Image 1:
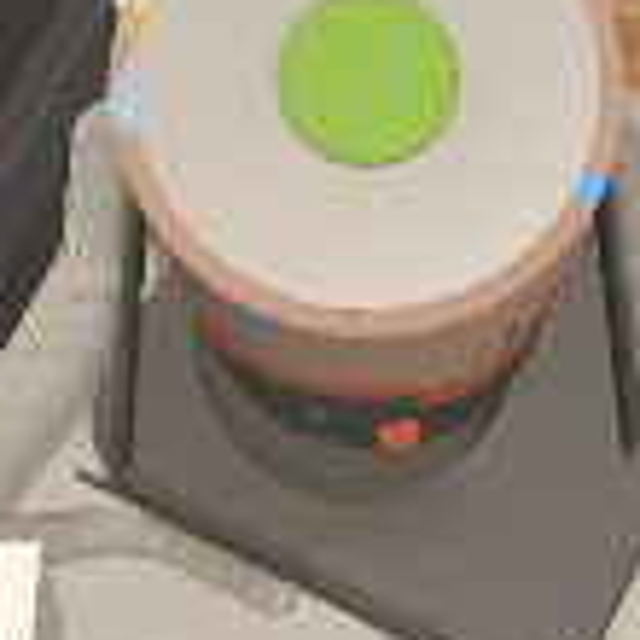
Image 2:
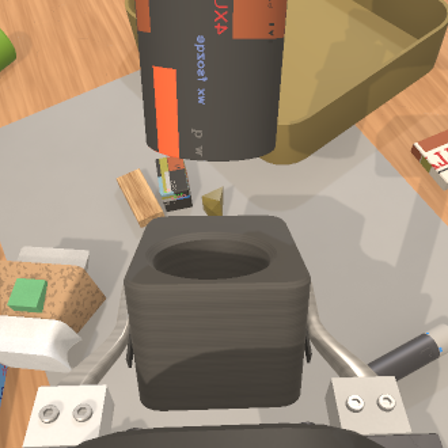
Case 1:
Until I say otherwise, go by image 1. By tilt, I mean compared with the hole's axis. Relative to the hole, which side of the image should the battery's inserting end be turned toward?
Left
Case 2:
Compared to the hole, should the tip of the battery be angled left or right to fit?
Left.
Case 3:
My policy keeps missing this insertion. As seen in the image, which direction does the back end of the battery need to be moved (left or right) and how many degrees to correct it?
Right, 6.1 degrees
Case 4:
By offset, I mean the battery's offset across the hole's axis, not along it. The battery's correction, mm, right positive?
2.4 mm
